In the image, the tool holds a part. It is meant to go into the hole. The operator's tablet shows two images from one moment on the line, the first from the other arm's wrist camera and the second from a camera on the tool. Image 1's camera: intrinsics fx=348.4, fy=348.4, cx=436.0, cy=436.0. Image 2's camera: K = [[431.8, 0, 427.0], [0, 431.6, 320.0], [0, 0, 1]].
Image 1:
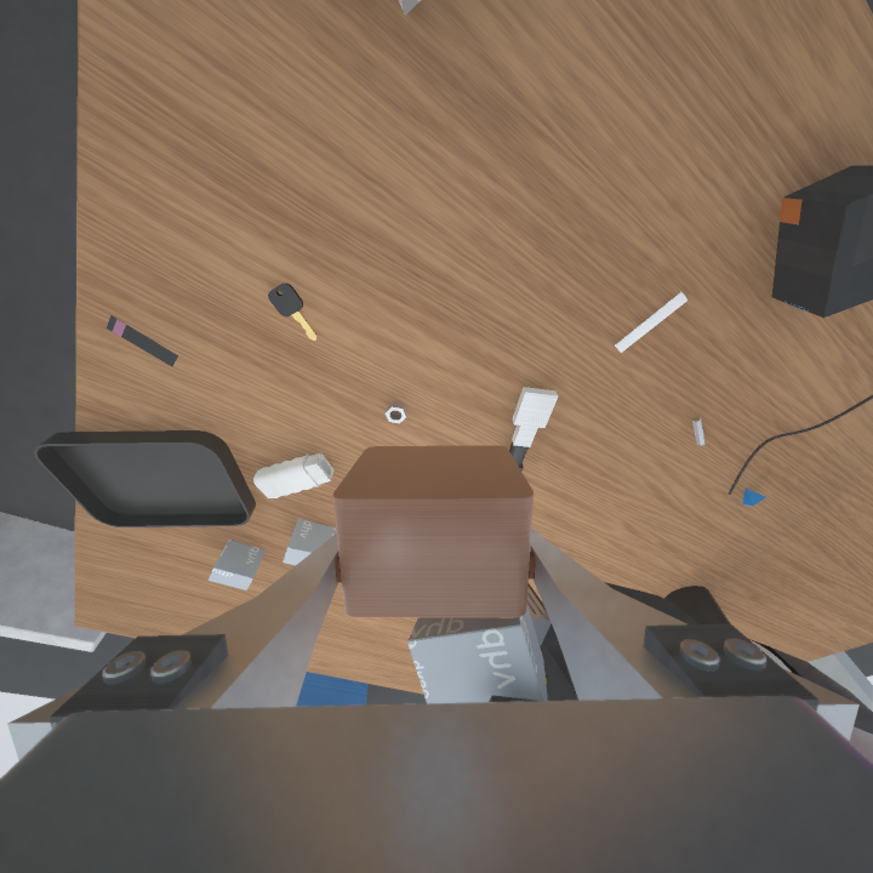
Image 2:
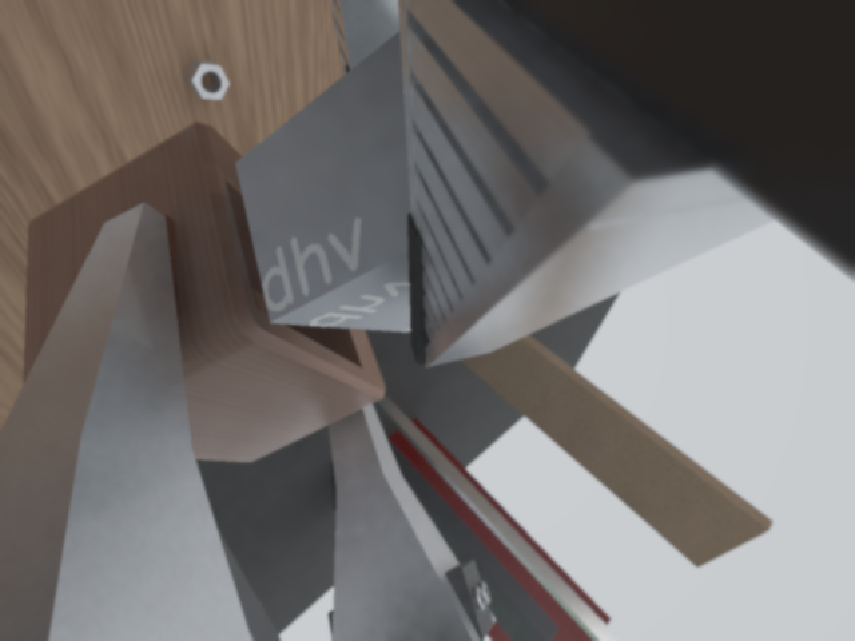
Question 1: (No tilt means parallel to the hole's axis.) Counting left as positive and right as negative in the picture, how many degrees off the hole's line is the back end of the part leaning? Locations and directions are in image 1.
-17°
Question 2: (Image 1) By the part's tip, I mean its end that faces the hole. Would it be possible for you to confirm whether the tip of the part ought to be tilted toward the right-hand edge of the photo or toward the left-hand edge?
It ought to be tilted toward the right-hand edge.
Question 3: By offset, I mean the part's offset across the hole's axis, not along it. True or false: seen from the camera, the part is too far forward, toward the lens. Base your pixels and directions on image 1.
True
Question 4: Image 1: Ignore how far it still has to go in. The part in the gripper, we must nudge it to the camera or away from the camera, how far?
Away from the camera, 2.8 mm.
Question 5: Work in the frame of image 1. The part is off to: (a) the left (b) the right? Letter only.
b
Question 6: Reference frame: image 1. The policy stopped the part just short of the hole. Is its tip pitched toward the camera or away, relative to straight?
Its tip is pitched away from the camera.
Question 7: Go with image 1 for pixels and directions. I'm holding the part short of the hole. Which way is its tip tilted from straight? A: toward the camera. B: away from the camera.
B
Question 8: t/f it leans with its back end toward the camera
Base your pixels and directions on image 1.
true
